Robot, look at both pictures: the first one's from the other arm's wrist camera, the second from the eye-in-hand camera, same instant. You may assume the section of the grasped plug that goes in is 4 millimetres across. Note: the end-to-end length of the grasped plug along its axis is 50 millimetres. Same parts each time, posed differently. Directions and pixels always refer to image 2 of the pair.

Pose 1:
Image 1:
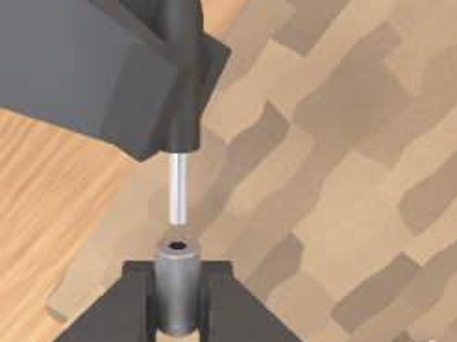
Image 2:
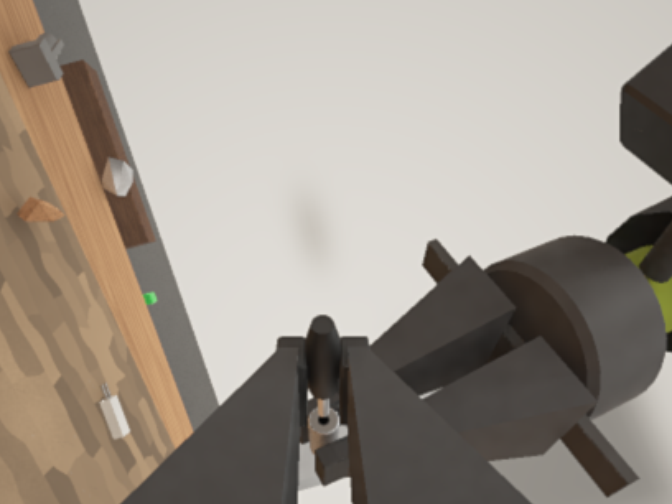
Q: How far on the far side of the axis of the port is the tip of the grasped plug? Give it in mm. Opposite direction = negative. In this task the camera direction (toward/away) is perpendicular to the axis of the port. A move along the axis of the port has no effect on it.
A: 0

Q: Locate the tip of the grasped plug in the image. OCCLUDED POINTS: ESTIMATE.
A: (323, 412)

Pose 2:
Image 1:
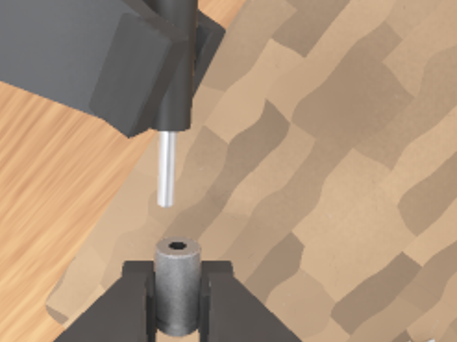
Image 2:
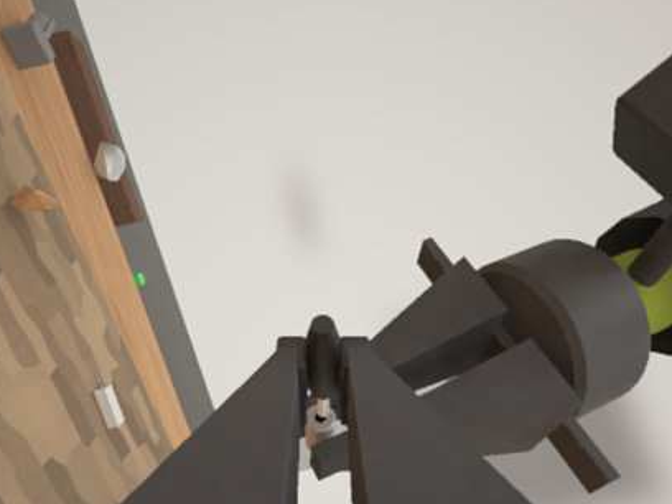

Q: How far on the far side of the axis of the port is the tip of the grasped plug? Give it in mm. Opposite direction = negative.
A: -3

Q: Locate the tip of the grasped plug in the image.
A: (323, 412)
